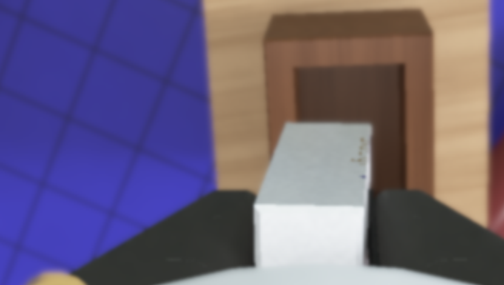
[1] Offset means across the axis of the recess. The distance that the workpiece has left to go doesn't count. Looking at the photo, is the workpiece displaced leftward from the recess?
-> Yes
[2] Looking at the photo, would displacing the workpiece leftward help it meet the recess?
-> No
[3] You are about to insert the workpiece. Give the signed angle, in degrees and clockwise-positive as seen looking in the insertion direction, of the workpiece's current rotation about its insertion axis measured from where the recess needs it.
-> +2°
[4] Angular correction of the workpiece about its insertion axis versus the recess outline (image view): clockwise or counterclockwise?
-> counterclockwise
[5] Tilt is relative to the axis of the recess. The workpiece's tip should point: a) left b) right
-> a
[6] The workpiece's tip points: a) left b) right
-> b
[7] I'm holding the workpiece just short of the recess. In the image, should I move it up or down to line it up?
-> down
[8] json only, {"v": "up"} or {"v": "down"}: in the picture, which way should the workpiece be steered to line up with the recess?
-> {"v": "down"}
